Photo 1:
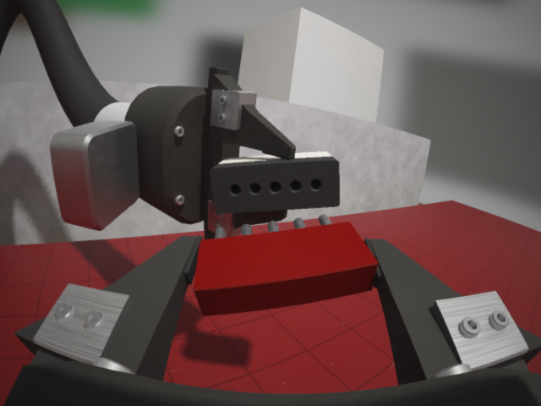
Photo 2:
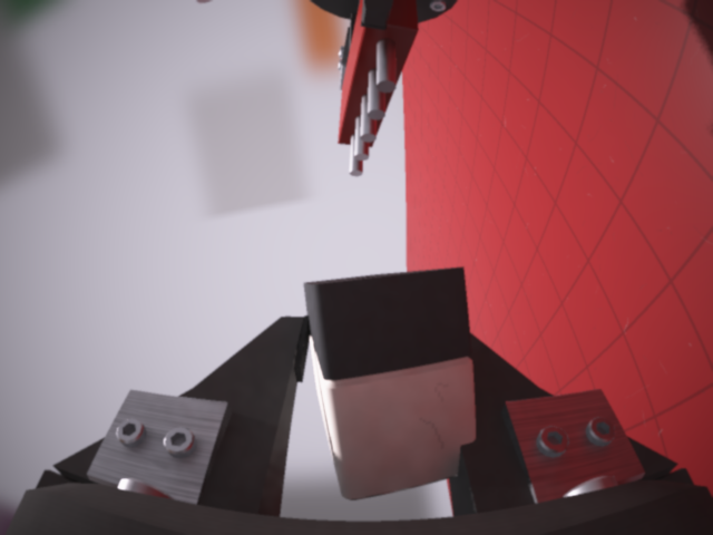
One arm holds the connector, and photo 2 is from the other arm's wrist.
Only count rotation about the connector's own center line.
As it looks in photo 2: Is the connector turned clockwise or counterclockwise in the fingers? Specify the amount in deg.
3° clockwise
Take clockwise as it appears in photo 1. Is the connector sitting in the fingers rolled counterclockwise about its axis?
Yes
